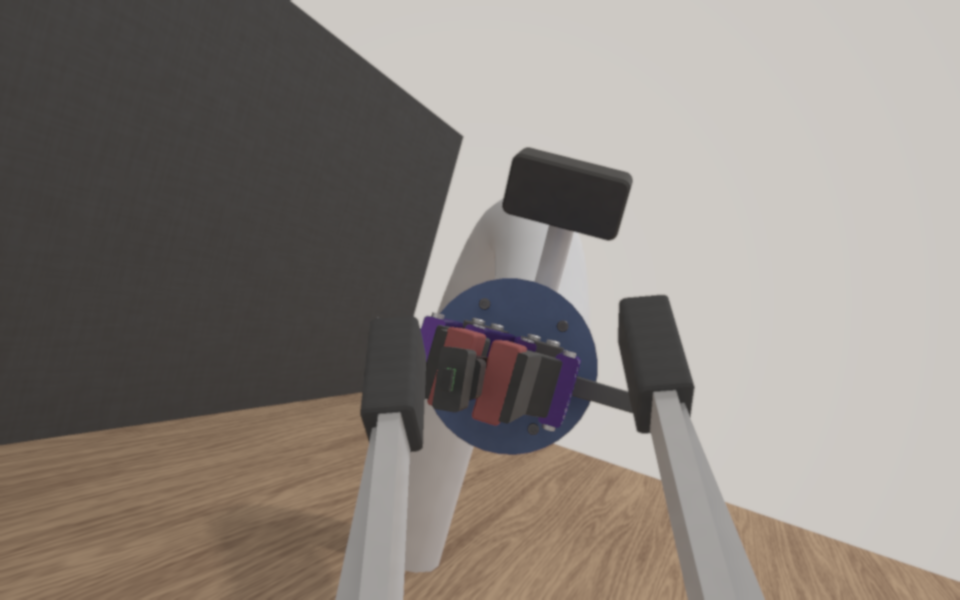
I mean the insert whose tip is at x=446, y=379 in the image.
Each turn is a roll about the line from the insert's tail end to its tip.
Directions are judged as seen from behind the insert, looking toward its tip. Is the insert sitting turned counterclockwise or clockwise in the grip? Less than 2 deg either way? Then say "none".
Clockwise

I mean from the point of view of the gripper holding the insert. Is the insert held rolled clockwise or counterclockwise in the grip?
Clockwise

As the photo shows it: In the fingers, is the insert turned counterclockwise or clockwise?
Counterclockwise

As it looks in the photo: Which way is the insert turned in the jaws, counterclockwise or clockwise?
Counterclockwise
